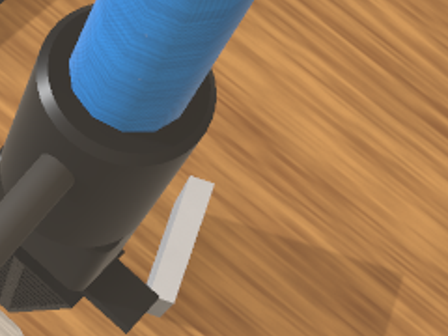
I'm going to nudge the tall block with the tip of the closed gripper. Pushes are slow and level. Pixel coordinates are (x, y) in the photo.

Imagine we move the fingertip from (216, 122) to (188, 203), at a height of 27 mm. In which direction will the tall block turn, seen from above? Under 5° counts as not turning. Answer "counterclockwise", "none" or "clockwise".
none
